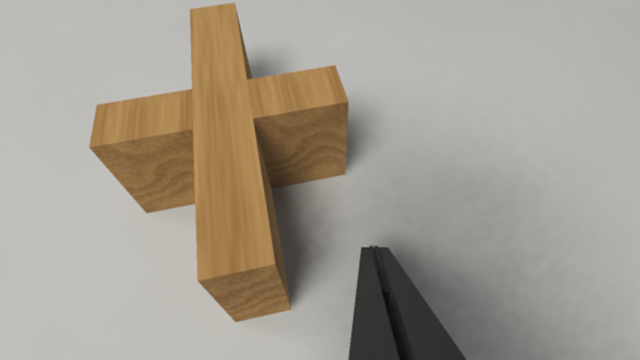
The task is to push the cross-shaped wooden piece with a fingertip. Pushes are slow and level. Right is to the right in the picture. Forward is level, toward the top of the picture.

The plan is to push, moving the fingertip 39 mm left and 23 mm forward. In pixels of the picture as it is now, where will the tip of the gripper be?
(227, 189)

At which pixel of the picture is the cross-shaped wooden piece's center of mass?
(235, 143)

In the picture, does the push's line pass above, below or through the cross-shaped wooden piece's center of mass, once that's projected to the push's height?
Below it

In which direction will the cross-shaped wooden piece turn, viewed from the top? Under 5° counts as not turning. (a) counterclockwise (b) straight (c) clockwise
c
